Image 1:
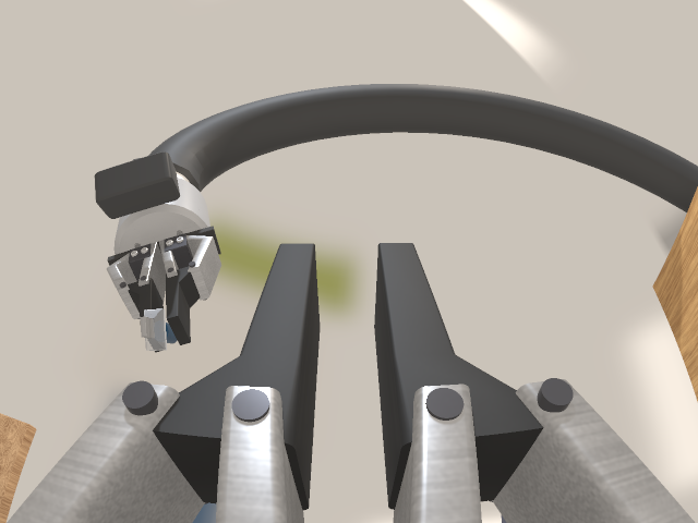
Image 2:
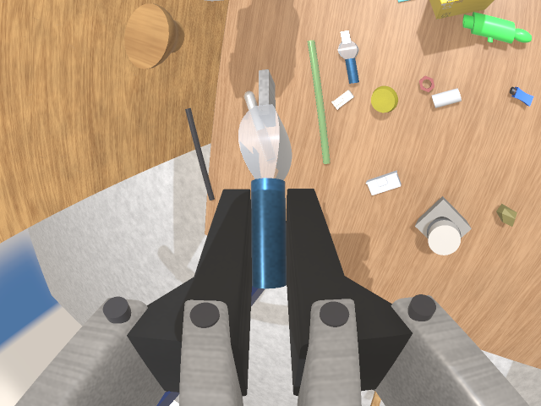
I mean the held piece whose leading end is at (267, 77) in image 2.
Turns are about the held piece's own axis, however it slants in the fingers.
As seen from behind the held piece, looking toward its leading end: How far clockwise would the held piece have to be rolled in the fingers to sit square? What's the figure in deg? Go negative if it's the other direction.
12
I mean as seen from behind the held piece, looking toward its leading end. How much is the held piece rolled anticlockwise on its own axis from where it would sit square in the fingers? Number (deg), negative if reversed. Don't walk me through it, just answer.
12
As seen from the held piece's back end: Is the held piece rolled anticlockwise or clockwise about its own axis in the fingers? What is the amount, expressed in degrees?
12° anticlockwise
